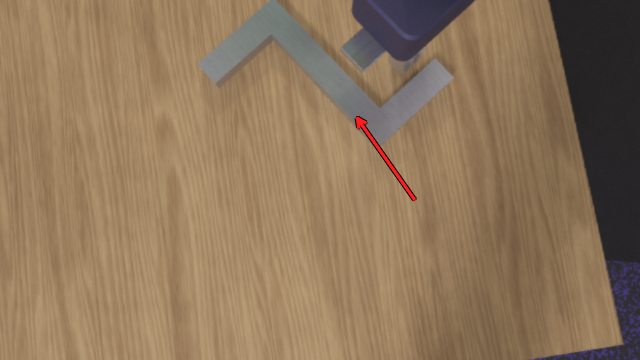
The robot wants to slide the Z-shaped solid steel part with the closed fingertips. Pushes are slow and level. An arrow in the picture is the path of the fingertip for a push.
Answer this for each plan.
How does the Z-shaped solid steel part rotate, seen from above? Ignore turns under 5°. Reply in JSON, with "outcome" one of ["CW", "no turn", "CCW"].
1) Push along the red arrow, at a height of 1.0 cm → {"outcome": "no turn"}
